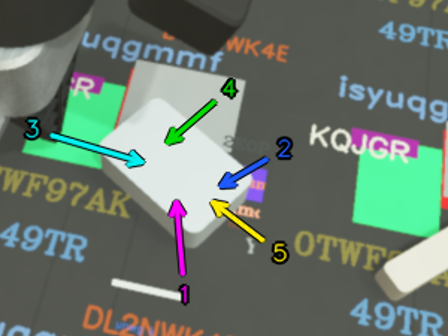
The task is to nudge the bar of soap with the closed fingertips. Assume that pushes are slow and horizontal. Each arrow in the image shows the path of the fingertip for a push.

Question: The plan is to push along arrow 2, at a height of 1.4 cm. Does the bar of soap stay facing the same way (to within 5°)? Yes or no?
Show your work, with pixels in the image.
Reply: The push goes from (266, 159) to (221, 185).
In the image, it goes mostly left.
The center of mass is at (173, 172).
The push's line passes below the center of mass.
Pushing left, below the center of mass, turns it clockwise.
Answer: No
